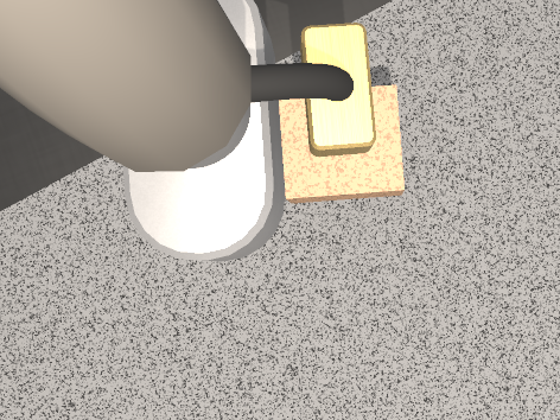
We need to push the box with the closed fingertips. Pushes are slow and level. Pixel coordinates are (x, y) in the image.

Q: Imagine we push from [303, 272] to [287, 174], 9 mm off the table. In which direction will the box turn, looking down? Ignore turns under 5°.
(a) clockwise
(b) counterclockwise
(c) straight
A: a
